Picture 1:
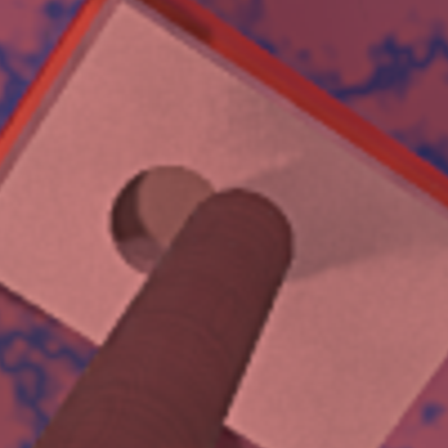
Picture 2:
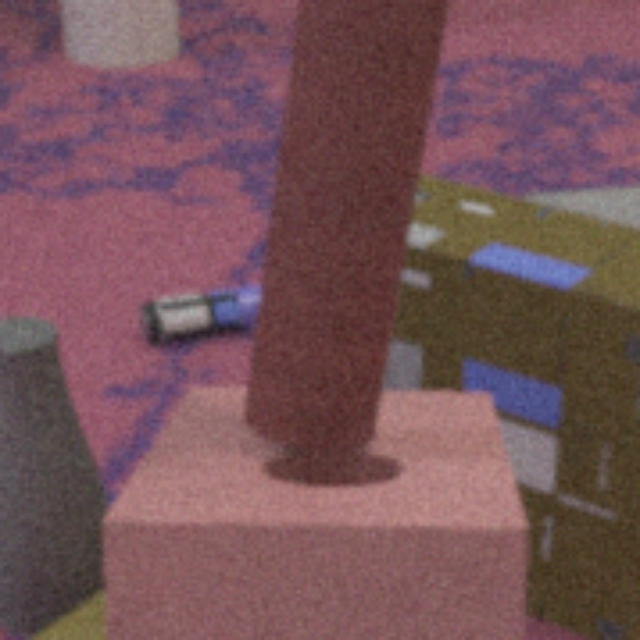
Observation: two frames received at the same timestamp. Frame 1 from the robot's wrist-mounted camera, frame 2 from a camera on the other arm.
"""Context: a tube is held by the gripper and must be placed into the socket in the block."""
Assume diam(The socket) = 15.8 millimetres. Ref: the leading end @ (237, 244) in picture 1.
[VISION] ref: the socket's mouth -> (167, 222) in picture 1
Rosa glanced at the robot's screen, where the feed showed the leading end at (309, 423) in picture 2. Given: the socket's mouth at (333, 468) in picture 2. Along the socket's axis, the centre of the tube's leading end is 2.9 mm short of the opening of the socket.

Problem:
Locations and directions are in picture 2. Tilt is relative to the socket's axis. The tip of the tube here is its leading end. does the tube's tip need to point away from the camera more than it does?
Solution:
no

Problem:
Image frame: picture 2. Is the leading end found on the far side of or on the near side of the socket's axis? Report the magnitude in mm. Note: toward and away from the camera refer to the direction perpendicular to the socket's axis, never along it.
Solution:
9.2 mm to the far side

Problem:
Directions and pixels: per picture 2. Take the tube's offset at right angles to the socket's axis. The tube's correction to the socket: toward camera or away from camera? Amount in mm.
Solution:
Toward camera, 9.2 mm.

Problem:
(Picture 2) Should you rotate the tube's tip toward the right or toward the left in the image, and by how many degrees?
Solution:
Toward the right, 8°

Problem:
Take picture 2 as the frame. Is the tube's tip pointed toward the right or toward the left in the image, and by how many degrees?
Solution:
Toward the left, 8°

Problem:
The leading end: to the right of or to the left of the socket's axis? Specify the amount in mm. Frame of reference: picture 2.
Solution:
2.7 mm left

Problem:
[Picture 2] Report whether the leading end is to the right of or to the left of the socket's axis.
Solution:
Left
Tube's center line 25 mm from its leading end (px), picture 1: (210, 294)
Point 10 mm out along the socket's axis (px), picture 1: (171, 238)
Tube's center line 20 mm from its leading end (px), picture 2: (335, 257)
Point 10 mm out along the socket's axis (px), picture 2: (334, 379)
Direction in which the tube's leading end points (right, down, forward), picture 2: [-0.16, 0.90, 0.40]
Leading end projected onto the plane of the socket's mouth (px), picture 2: (309, 448)
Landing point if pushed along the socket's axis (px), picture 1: (235, 239)

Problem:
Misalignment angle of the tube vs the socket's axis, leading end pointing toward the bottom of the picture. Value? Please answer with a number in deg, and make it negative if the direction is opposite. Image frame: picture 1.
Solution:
-2

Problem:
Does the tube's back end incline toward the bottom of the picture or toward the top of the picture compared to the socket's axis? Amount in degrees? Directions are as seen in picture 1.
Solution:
2° down
